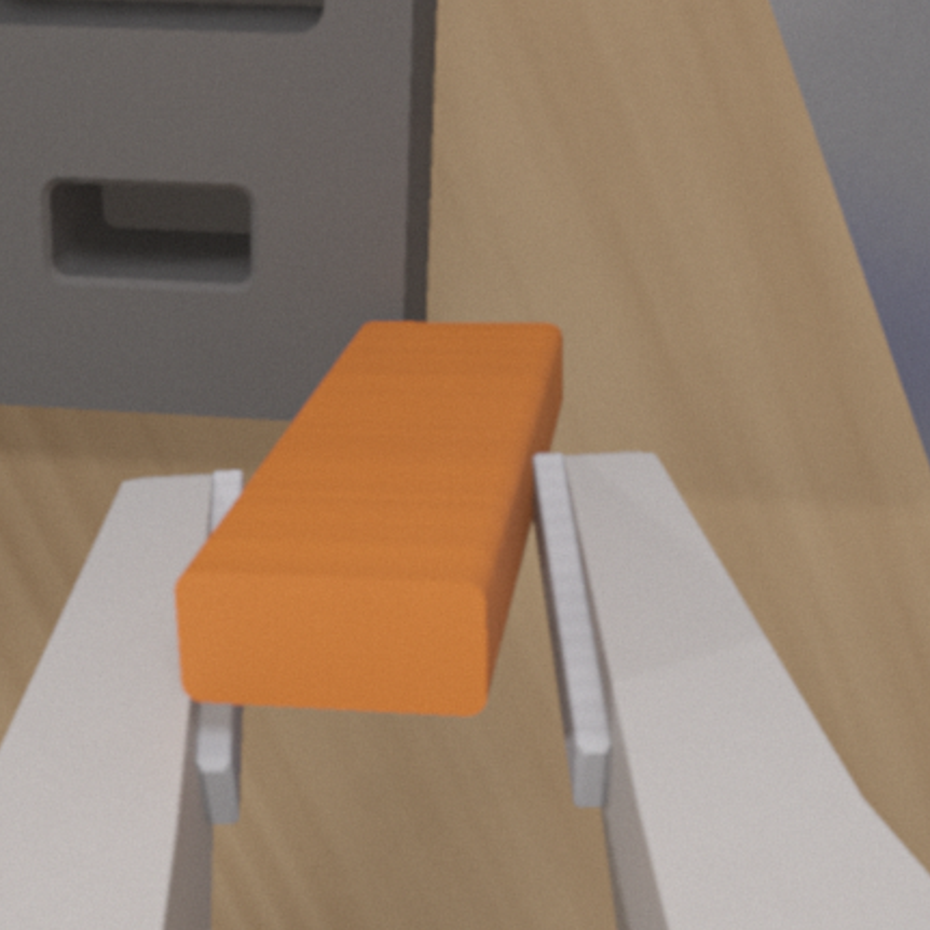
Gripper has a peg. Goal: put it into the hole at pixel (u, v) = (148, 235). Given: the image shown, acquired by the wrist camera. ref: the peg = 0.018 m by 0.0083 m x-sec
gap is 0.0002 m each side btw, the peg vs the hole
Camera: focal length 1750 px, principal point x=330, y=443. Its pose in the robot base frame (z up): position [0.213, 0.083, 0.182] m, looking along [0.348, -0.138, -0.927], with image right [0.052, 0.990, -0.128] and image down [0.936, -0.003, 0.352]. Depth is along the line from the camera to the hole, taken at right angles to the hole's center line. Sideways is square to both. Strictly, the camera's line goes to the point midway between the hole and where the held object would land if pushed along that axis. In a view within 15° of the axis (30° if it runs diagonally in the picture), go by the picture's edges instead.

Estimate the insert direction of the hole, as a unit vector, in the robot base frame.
[0.00, 0.00, -1.00]
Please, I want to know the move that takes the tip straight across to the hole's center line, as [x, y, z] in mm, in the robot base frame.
[-12.0, -27.9, 0.0]
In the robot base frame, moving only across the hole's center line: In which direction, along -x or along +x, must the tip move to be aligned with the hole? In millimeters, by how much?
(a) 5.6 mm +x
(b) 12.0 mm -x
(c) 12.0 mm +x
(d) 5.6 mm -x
b
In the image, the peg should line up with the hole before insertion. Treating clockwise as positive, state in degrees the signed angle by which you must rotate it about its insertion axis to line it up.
+4°
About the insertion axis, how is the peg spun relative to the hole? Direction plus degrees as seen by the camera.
CCW 4°
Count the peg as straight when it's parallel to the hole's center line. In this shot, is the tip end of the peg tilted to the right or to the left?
It's tilted to the right.
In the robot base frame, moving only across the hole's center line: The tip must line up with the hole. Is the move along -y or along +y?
-y
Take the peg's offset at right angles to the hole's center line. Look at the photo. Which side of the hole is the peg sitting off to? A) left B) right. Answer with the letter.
B
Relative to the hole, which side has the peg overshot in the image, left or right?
Right
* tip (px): x=460, y=367
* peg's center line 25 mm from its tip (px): x=418, y=455
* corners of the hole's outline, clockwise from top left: x=46, y=183, x=249, y=192, x=250, y=286, x=51, y=277
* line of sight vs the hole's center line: 19°
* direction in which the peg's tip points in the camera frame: [0.20, -0.31, 0.93]
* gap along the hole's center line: 2.4 mm
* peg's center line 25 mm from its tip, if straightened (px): x=441, y=470
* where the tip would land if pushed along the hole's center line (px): x=462, y=359
